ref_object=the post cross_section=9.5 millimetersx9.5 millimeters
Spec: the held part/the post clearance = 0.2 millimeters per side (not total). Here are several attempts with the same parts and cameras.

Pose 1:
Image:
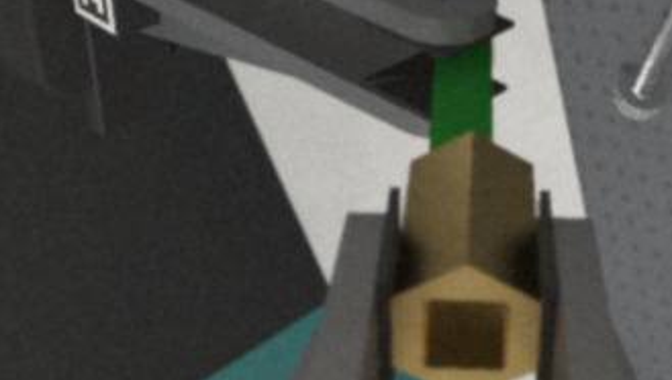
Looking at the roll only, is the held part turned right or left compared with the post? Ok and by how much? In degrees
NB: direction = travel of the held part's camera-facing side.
1.4° right

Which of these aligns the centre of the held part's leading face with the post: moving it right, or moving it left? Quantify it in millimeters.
2 mm left

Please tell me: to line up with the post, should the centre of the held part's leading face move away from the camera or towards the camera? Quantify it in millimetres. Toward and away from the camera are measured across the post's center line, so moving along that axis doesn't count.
1 mm away

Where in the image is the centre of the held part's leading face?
[471, 192]

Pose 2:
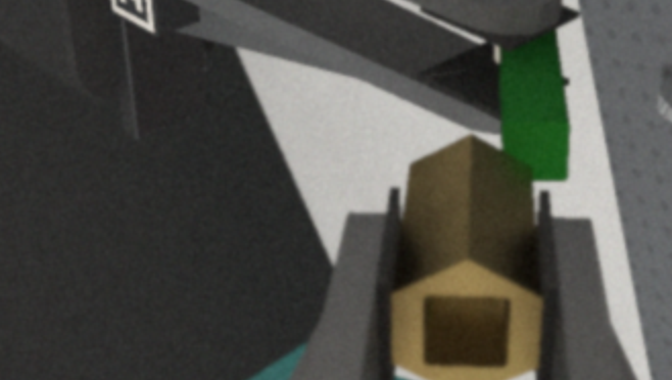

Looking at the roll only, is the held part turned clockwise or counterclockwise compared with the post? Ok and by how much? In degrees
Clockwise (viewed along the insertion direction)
1.6° clockwise

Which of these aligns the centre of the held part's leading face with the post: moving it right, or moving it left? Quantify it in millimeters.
9 mm right

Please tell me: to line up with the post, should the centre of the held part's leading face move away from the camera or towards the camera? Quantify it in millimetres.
4 mm towards

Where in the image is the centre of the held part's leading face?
[469, 195]

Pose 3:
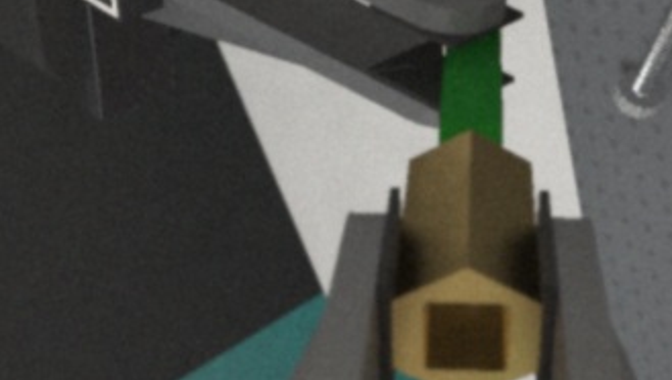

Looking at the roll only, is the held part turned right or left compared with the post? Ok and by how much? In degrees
0.0°

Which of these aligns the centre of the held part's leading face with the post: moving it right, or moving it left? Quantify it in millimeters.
0 mm

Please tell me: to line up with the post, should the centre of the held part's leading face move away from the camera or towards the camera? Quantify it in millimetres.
0 mm

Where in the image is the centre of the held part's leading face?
[469, 190]

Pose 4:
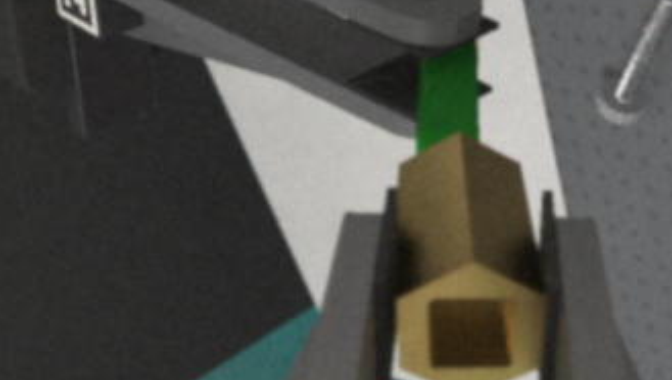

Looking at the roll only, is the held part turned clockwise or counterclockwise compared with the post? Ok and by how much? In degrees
0.9° clockwise

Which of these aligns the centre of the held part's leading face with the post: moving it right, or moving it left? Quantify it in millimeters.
2 mm left

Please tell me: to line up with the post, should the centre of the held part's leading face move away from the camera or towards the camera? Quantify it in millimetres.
1 mm away

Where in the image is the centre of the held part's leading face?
[458, 193]

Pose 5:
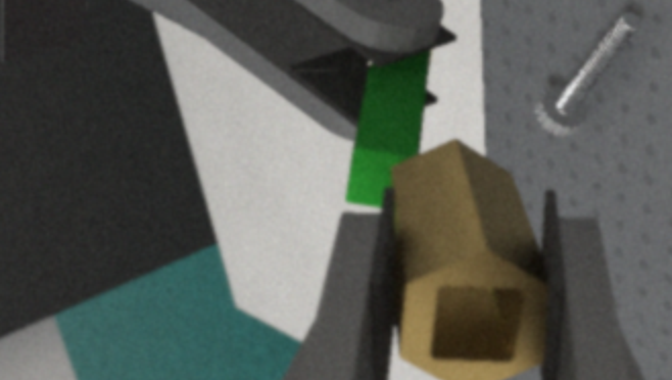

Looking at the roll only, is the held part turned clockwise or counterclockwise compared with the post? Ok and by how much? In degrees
3.6° counterclockwise

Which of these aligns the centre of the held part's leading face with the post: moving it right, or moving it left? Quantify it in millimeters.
10 mm left

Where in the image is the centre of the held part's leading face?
[447, 201]

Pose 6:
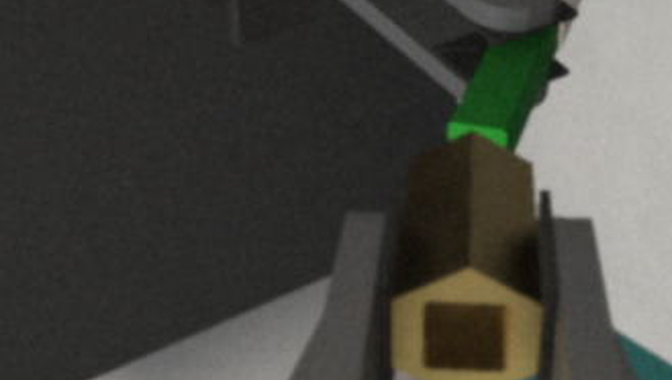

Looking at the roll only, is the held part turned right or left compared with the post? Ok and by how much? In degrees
1.2° right

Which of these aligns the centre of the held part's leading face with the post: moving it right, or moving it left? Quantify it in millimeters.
1 mm left

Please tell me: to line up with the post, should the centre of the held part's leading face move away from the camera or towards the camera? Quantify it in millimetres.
10 mm away

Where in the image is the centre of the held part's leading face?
[469, 190]

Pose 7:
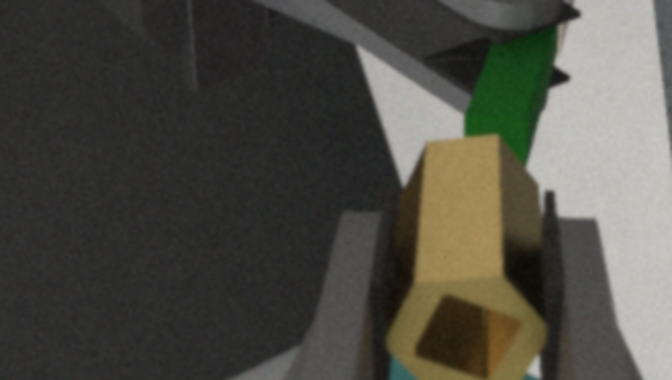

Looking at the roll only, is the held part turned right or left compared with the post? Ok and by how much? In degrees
22.7° right

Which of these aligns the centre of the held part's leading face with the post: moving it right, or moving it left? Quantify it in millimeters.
1 mm right

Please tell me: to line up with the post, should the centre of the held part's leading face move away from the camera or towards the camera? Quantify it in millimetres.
1 mm towards

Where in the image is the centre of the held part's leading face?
[468, 189]

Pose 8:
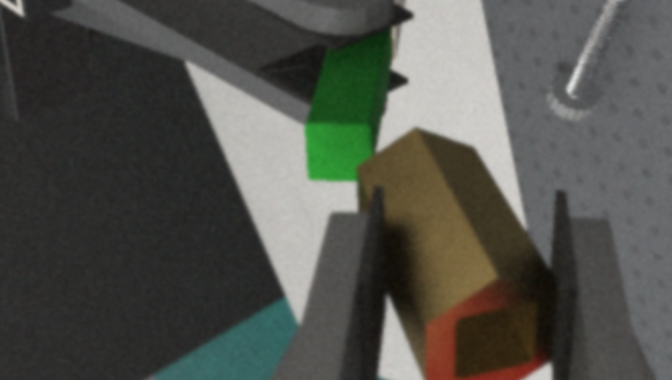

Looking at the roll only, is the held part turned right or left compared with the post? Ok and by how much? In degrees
1.2° left

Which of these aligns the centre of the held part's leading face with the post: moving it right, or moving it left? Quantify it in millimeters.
11 mm left

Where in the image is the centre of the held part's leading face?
[415, 184]
